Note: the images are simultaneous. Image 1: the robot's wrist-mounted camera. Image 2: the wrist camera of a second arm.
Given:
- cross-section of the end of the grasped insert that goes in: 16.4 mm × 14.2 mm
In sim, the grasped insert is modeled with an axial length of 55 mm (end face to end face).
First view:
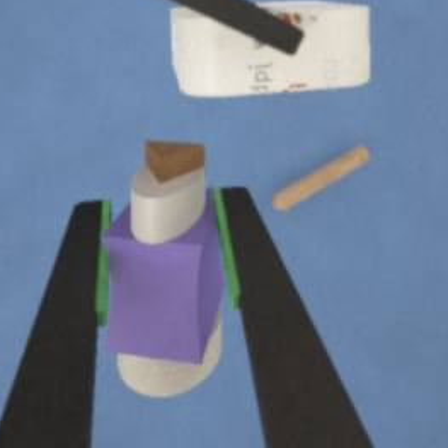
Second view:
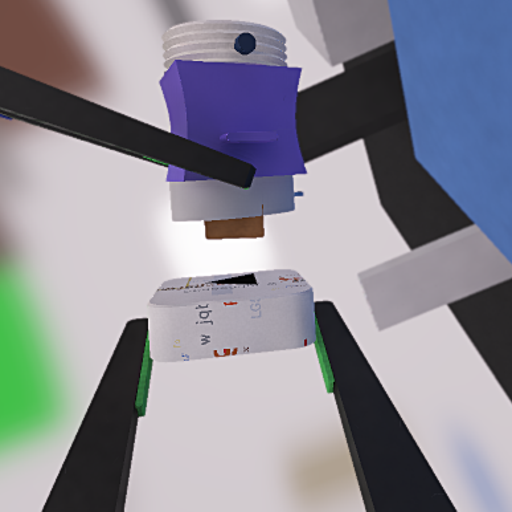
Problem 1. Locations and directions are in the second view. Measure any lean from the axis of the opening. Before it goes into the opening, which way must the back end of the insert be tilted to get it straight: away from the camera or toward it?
The back end must be tilted 3° away from the camera.

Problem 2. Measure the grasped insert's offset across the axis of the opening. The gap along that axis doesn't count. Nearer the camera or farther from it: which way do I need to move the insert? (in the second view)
Farther from it.

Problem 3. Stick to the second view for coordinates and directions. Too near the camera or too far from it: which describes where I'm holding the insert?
Too near the camera.

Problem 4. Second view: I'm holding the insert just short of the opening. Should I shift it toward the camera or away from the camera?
I should shift it away from the camera.
